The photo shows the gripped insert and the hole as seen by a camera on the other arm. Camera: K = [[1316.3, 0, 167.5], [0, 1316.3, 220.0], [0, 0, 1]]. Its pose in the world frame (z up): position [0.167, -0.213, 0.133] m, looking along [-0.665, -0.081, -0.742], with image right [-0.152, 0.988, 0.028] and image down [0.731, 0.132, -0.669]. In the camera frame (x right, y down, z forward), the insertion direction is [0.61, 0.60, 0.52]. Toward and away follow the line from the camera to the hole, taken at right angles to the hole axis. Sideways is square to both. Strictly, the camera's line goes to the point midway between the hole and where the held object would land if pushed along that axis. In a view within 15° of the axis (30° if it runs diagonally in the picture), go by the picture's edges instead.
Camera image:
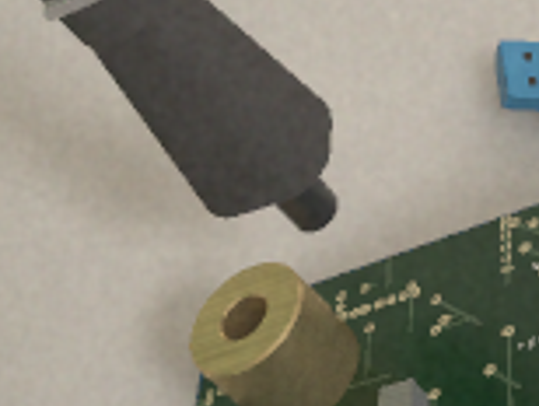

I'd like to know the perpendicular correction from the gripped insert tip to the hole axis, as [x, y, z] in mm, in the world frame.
[12.4, -7.4, -6.1]
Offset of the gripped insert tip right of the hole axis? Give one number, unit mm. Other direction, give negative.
15.1
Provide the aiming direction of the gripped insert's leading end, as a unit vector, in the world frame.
[-0.10, 0.58, -0.81]
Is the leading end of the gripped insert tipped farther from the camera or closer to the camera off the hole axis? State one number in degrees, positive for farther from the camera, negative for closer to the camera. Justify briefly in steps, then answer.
If it were straight, the gripped insert would be seen about 54° from end-on
It's seen about 47° from end-on
Its tail end leans 54 - 47 = 7° closer to the camera, so its leading end points farther from the camera
Answer: 7
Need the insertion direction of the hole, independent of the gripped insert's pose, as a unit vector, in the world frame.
[0.00, 0.64, -0.77]
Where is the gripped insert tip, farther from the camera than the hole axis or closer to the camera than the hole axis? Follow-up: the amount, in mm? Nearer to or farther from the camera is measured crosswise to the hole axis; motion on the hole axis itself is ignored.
4.3 mm farther
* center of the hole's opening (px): [243, 316]
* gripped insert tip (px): [316, 212]
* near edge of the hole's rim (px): [253, 329]
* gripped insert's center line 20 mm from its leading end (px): [228, 114]
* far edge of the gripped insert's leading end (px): [304, 200]
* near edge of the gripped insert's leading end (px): [329, 224]
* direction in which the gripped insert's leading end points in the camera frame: [0.57, 0.54, 0.62]
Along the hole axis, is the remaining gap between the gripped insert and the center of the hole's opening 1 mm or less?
yes
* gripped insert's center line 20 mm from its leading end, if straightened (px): [220, 105]
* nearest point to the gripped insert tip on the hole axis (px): [240, 314]
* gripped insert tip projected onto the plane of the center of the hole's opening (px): [318, 214]
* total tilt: 7 degrees
